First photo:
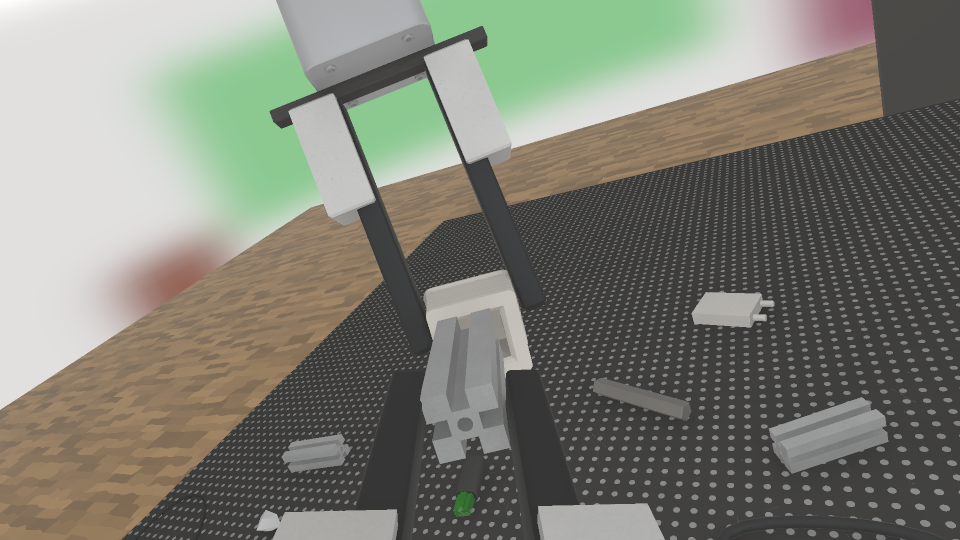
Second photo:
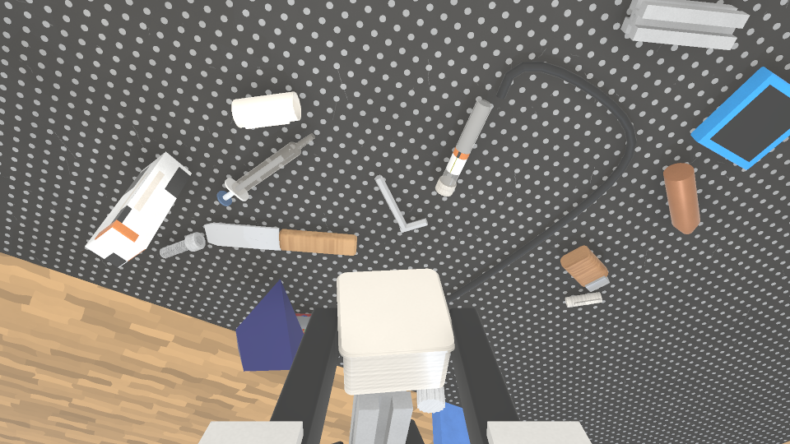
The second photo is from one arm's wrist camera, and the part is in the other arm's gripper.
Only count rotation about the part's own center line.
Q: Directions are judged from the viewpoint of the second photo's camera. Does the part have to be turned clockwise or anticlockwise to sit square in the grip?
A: Anticlockwise
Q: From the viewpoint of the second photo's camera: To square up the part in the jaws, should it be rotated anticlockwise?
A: Yes
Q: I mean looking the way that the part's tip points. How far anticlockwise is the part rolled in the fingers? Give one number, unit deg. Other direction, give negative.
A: 15
